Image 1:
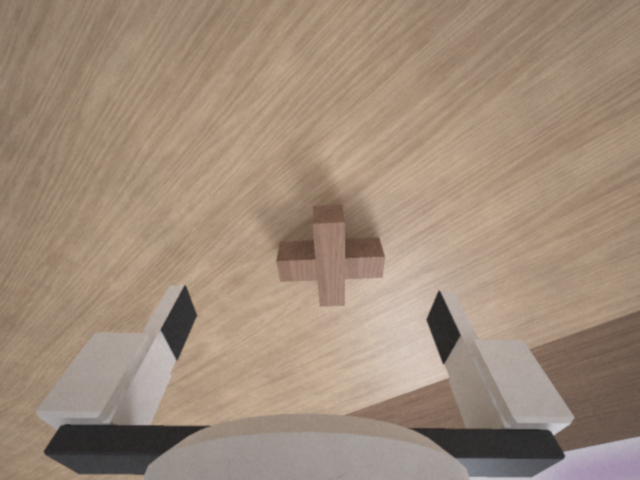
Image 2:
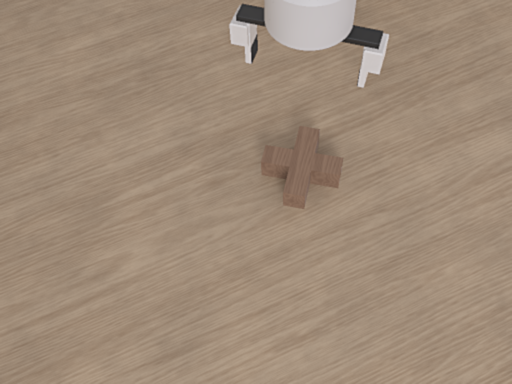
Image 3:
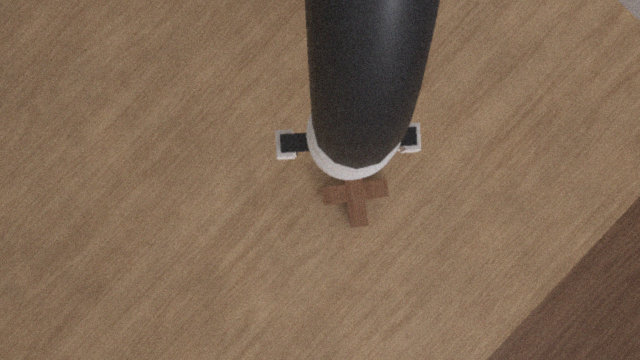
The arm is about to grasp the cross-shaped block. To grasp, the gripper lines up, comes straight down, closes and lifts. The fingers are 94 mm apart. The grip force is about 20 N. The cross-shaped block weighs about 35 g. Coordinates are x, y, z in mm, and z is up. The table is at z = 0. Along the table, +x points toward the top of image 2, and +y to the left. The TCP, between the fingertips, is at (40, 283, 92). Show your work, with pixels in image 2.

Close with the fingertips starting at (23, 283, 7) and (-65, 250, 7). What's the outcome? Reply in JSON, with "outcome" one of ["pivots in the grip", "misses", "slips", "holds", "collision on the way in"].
Open fingertips: (303, 143) and (344, 220)
Their height above the table: 7 mm
Way in: a finger hits the cross-shaped block at (312, 130).
Answer: {"outcome": "collision on the way in"}
